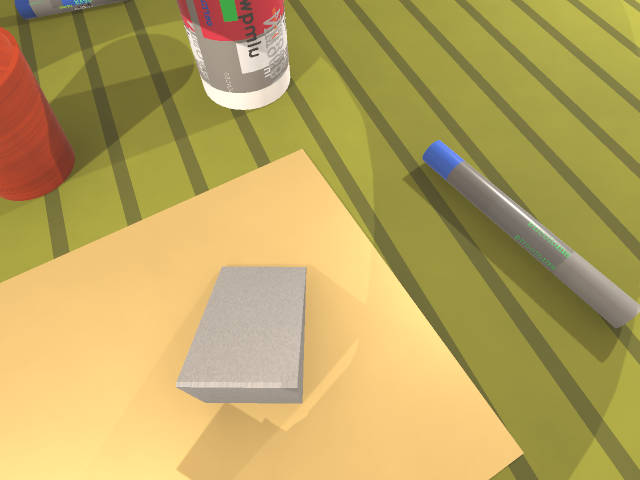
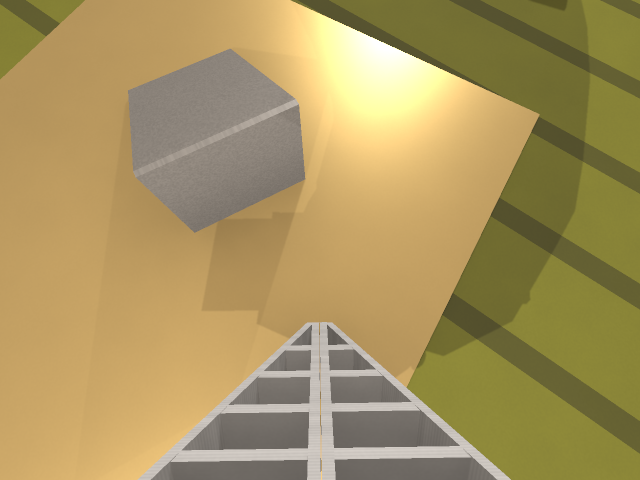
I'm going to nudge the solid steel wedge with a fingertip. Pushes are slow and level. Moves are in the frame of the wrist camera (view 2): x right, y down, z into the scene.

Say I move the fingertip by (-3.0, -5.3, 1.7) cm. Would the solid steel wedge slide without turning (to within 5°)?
Yes
